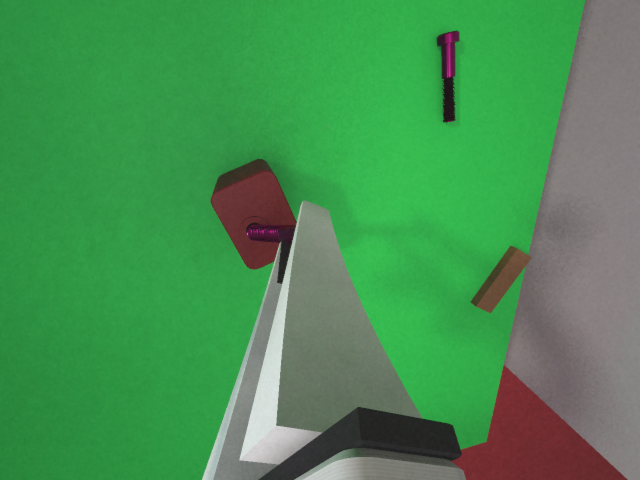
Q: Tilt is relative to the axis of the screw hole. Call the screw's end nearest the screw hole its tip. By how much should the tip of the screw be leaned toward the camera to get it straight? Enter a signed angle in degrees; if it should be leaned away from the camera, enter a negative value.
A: 14°
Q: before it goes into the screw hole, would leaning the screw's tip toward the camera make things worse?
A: no
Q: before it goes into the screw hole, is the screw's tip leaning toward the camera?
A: no
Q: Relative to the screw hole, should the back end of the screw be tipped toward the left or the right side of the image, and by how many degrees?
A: Toward the left side, 30 degrees
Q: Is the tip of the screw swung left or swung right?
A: It's swung left.
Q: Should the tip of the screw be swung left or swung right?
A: It should be swung right.
